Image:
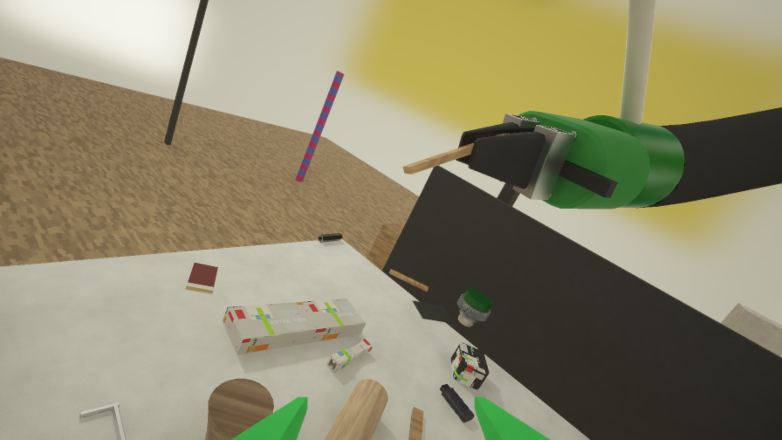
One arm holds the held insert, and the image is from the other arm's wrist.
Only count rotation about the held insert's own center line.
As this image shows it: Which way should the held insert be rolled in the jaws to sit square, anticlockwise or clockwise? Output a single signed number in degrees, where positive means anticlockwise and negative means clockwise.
-19
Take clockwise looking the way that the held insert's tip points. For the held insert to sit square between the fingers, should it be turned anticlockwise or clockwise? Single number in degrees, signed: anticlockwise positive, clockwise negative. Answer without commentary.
19
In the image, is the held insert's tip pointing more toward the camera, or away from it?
Toward
